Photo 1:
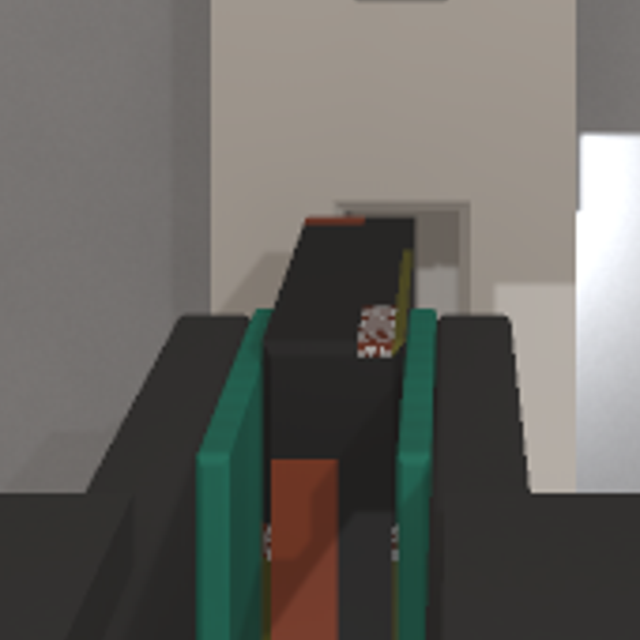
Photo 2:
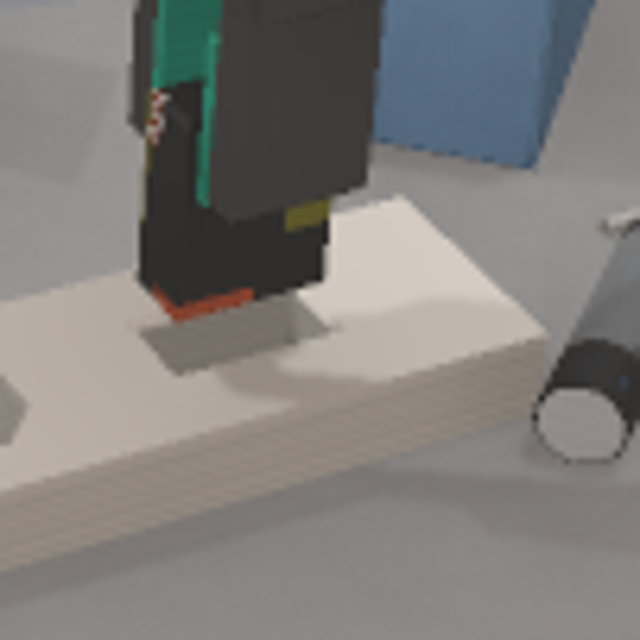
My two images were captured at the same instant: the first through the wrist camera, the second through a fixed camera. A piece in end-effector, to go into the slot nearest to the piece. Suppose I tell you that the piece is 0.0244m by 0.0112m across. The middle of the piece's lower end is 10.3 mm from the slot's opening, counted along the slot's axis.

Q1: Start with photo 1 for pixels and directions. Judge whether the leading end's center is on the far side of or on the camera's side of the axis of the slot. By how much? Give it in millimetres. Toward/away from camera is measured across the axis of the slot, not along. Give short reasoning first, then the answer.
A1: Photo 1: leading end at x=361, y=332, slot at x=401, y=330
Photo 2: leading end at x=230, y=286, slot at x=236, y=325
Let g be the gap along the axis, d the offset away from photo 1's camera, and s the offset to the right in photo 1
s ≈ -4.2 mm
In photo 1 it looks 0.5 mm out along the axis: 0.36 g + 0.93 d + 0.03 s = 0.5
In photo 2 it looks 5.5 mm out along the axis: 0.82 g + 0.24 d + 0.52 s = 5.5
Solving: g = 10.3 mm, d = -3.3 mm
Answer: 3.3 mm to the camera's side

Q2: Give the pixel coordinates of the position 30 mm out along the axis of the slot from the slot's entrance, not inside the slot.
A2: x=388, y=462

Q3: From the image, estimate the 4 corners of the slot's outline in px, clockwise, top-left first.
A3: x=343, y=213, x=459, y=213, x=459, y=448, x=343, y=448

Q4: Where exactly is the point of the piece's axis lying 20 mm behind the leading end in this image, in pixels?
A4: x=346, y=420

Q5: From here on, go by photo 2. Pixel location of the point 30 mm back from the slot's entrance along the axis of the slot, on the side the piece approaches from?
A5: x=249, y=152

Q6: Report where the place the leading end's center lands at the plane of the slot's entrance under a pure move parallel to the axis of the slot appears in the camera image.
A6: x=226, y=345

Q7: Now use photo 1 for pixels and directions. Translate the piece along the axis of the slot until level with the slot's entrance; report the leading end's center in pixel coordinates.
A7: x=368, y=296
